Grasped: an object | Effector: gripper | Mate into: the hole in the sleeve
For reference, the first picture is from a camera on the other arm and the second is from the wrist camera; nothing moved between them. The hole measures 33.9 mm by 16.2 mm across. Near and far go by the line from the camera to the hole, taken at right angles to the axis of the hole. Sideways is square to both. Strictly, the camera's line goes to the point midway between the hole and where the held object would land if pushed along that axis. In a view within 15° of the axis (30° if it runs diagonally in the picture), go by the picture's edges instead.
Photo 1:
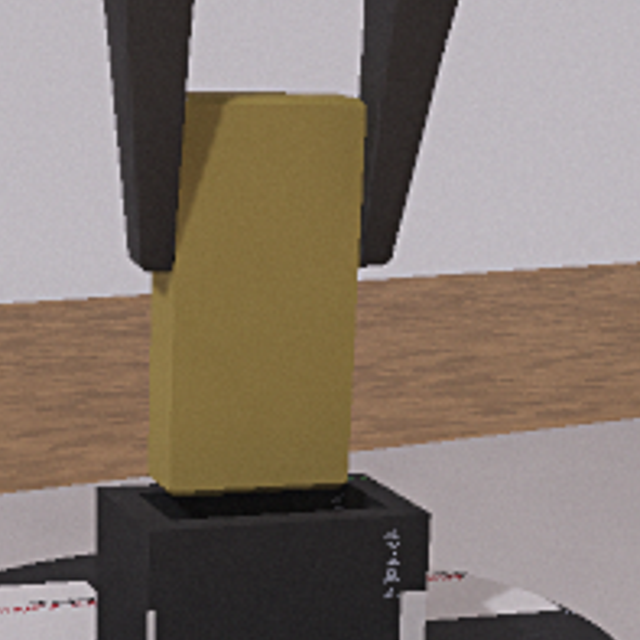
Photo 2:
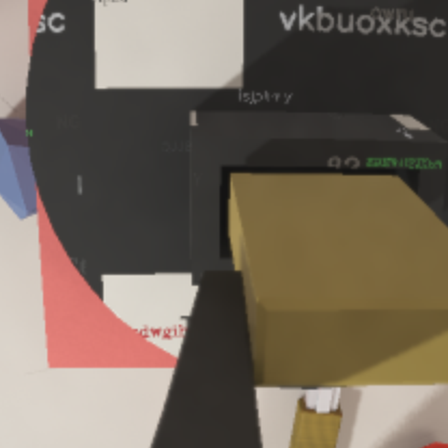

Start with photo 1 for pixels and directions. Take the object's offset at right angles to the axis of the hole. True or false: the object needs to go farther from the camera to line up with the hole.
False

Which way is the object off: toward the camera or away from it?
Away from the camera, 1.7 mm.

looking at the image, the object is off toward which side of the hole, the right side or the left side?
the left side

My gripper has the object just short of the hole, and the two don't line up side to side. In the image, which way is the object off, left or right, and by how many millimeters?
Left, 2.2 mm

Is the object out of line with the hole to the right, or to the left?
left
